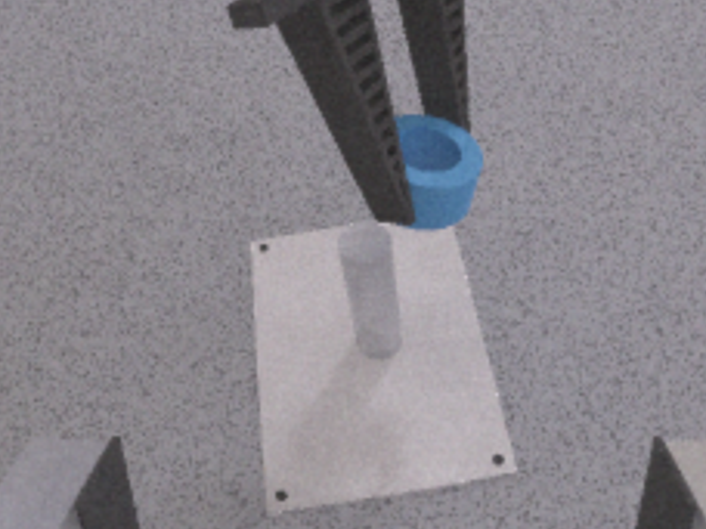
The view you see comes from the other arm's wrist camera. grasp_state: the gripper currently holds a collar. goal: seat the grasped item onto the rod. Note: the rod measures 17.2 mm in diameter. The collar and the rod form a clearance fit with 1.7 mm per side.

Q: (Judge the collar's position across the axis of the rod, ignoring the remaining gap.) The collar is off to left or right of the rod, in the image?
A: Right
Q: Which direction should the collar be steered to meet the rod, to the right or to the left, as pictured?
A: It should be steered to the left.
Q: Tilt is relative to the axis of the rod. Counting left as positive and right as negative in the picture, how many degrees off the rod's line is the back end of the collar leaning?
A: -13°
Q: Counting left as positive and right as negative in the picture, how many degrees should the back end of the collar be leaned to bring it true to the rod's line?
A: 13°
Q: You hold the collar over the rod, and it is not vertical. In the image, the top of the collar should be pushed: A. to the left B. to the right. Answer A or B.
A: A
